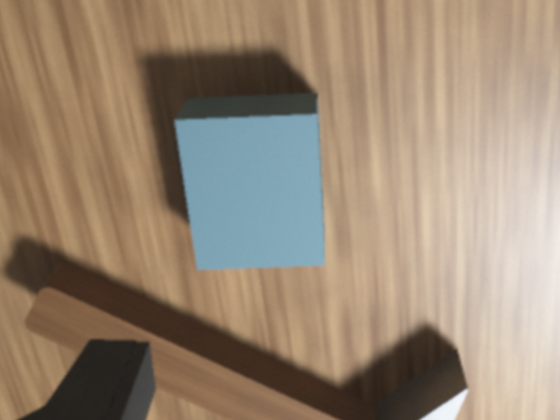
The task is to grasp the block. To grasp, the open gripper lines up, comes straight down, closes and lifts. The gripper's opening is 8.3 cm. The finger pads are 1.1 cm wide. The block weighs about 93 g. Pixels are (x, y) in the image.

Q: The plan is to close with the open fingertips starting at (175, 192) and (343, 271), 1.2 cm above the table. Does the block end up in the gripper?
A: No.
